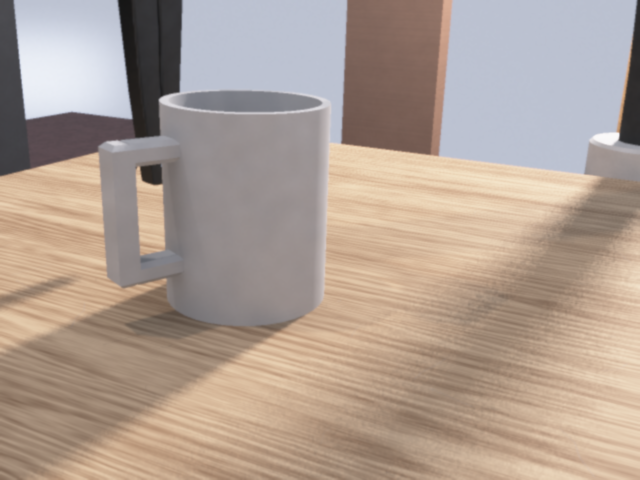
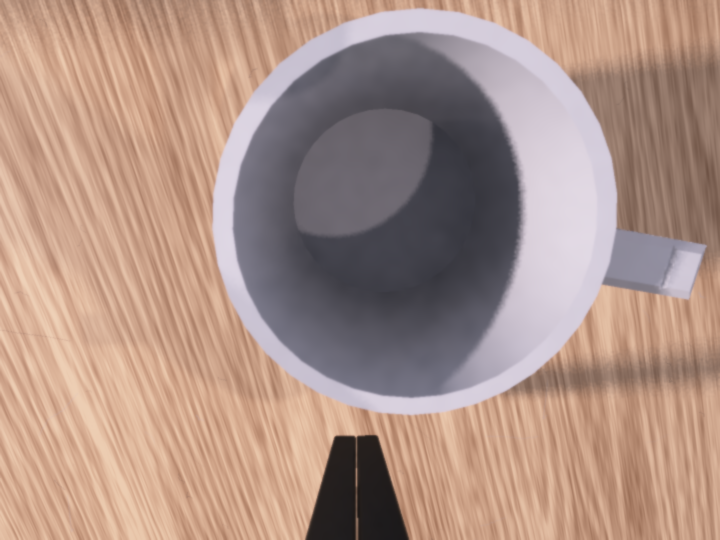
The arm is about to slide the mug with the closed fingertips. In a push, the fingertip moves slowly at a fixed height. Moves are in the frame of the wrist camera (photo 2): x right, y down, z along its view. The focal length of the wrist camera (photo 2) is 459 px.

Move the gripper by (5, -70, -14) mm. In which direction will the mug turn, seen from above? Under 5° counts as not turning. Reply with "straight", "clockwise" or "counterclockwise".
clockwise

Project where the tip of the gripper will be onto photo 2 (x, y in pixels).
(374, 221)

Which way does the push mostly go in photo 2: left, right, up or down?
up
